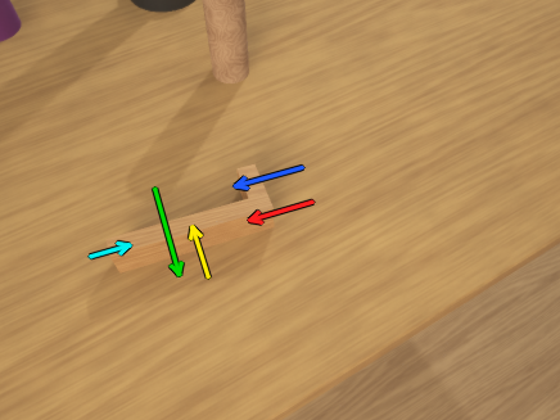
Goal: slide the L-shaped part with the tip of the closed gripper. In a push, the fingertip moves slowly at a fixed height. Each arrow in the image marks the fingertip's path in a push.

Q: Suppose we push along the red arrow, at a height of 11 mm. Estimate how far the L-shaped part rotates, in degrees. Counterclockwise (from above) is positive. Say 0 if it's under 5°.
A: 0
